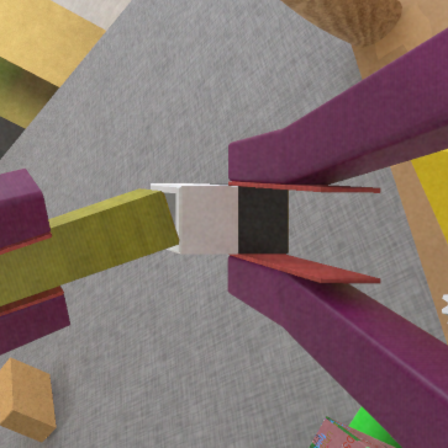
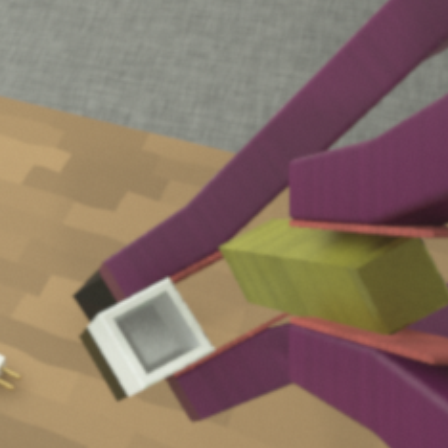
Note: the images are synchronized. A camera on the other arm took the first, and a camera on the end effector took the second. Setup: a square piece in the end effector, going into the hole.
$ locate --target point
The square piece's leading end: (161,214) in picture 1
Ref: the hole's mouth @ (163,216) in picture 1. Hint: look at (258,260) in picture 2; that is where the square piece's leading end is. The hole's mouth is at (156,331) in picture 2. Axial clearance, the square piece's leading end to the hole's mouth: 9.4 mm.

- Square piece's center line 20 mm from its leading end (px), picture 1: (60,248)
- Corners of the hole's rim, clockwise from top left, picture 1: (152,191), (176,193), (175,244), (152,238)
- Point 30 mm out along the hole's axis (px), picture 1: (28,216)
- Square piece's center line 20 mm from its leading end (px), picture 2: (323,270)
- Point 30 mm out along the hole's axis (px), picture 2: (205,296)
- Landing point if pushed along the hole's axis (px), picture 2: (240,272)
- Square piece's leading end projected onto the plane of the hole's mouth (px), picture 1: (209,214)
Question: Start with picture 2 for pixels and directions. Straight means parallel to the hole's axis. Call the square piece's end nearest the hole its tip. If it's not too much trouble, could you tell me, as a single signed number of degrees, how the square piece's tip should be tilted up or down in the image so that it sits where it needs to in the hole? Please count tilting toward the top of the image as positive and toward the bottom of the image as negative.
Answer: -18°
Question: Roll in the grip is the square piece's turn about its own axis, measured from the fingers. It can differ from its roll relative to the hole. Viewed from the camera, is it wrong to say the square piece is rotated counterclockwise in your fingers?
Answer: No
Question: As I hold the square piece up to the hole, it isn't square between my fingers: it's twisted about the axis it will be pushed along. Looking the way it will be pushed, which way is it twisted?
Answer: Counterclockwise
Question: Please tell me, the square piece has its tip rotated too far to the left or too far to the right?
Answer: Too far to the left.
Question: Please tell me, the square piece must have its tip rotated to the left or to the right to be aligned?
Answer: To the right.
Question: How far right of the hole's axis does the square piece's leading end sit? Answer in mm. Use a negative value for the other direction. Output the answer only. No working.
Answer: 15
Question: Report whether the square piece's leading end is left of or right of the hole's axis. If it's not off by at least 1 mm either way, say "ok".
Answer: Right
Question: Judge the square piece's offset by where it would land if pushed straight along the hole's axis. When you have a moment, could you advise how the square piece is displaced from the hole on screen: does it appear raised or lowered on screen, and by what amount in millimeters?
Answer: Raised, 10 mm
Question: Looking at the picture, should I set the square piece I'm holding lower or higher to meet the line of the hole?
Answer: lower
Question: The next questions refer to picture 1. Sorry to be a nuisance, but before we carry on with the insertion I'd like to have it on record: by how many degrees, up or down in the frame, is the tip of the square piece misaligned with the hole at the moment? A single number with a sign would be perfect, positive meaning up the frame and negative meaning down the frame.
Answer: +19°
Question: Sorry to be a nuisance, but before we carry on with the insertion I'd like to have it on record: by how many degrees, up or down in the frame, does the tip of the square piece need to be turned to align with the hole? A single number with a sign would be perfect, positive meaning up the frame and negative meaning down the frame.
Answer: -19°
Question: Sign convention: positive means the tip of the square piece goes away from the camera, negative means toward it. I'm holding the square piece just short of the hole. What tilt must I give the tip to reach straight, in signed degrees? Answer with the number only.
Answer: 4
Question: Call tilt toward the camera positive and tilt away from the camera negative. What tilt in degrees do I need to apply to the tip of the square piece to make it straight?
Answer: -4°
